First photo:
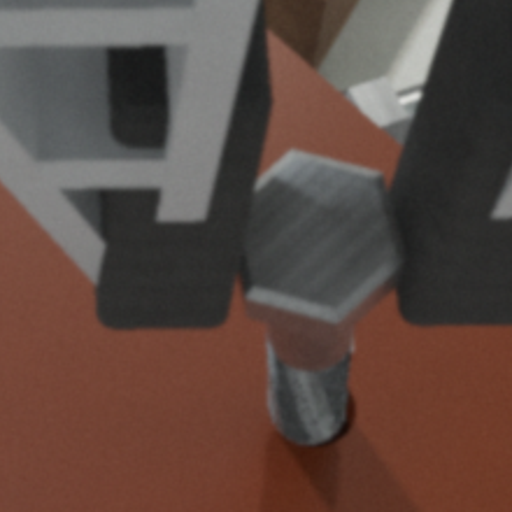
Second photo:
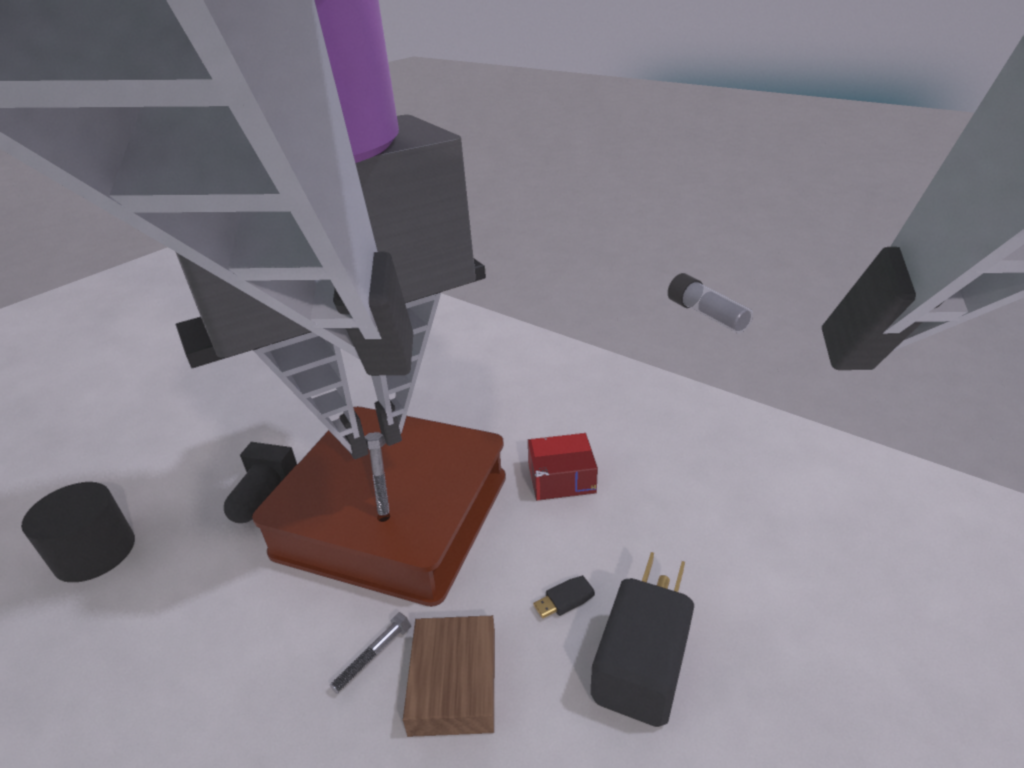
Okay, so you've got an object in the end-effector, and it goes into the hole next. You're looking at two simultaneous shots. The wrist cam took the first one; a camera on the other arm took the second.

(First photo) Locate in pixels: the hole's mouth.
(312, 407)
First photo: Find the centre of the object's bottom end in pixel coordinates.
(307, 409)
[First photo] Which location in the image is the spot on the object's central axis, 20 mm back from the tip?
(310, 327)
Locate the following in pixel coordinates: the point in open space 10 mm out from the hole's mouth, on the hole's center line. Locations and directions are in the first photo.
(333, 335)
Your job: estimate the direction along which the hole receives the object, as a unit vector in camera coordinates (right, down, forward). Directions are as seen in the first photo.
[0.01, 0.47, 0.89]
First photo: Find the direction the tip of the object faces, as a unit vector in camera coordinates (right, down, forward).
[0.13, 0.25, 0.96]
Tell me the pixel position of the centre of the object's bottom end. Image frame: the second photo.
(383, 512)
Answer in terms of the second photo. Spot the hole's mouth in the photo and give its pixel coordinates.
(383, 516)
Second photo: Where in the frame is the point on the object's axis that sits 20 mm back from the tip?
(378, 471)
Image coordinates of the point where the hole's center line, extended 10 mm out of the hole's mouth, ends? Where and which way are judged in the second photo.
(379, 500)
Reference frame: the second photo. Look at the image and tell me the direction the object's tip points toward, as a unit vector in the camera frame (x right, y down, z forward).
[0.04, 0.93, 0.36]
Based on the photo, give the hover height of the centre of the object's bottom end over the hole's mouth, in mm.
1.7
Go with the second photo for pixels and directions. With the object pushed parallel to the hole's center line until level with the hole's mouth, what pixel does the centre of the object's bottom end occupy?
(384, 515)
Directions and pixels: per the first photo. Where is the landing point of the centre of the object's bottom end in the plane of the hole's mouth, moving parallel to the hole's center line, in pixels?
(304, 420)
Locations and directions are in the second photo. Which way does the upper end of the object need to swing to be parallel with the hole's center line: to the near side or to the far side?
Near side
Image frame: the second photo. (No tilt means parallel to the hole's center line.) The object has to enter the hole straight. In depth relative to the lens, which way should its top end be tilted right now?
Toward the lens
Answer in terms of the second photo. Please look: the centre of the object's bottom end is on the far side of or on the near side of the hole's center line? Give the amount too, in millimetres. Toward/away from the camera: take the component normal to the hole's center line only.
1.1 mm to the far side
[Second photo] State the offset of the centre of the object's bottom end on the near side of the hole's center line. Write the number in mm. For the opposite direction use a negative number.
-1.1
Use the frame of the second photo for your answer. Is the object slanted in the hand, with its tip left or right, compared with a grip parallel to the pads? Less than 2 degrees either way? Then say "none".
Left
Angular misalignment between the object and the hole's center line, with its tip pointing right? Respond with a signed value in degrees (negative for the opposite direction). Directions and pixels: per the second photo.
-5
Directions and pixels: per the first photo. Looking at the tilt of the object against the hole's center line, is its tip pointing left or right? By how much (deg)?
3 degrees right
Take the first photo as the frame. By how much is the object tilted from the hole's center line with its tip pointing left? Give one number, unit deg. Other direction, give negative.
-3
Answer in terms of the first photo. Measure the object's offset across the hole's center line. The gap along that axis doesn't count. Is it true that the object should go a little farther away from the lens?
Yes
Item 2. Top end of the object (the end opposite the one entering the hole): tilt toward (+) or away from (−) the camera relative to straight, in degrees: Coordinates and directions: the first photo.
15°
